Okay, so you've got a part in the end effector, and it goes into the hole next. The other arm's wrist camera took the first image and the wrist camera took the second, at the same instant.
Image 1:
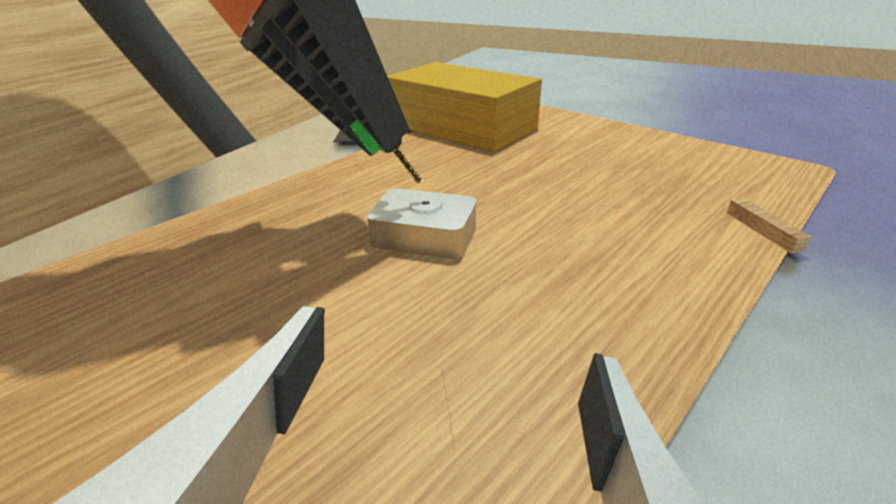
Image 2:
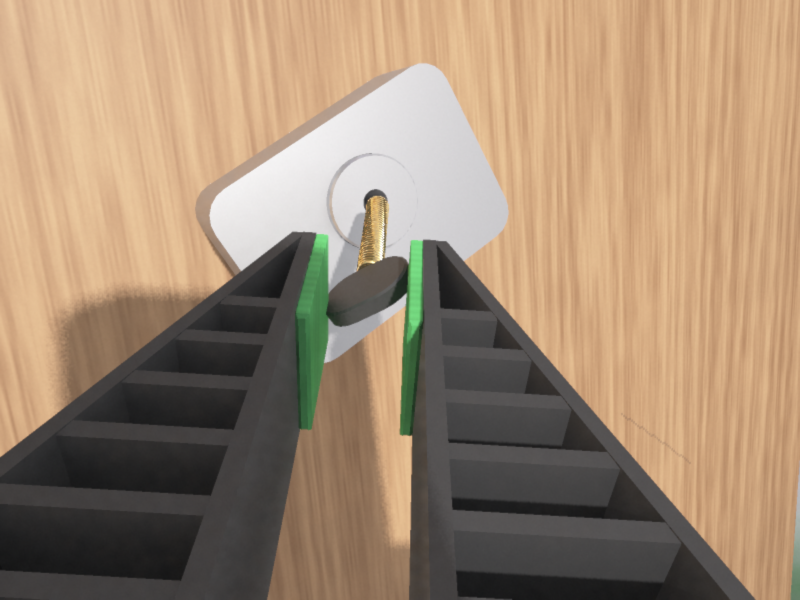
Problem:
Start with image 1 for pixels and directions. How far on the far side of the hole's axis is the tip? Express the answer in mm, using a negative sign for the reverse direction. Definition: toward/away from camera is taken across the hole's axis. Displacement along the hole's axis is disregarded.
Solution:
3.4
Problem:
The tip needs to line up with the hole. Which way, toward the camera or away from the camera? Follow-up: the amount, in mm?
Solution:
3.4 mm toward
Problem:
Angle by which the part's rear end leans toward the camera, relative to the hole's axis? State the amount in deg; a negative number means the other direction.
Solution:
-6
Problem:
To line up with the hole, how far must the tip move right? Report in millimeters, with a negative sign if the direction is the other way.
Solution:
2.5
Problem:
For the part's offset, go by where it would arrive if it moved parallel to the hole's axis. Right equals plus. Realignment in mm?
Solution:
2.5 mm
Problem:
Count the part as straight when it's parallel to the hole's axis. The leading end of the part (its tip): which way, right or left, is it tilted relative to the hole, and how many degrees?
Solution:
Right, 33°
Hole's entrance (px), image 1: (425, 202)
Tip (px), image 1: (420, 181)
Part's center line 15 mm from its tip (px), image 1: (403, 159)
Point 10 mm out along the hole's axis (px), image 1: (424, 186)
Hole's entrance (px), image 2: (375, 202)
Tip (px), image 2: (377, 206)
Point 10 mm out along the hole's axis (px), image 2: (397, 205)
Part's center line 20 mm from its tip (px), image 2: (370, 266)
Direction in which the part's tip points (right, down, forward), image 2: [0.02, -0.55, 0.83]
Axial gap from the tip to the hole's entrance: 11.1 mm
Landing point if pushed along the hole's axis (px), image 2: (354, 202)
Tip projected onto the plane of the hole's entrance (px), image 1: (421, 200)
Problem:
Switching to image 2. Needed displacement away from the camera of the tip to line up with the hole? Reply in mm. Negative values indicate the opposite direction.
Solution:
4.2
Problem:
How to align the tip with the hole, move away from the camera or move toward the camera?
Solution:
Away
